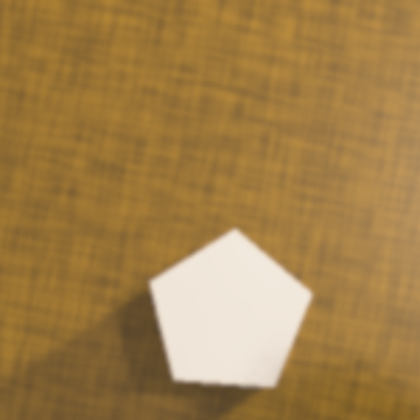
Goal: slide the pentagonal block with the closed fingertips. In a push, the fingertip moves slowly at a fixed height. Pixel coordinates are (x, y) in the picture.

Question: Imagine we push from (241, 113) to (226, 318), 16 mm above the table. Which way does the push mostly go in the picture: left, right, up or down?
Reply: down

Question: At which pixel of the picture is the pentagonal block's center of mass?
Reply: (227, 315)

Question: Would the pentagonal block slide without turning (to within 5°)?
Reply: Yes
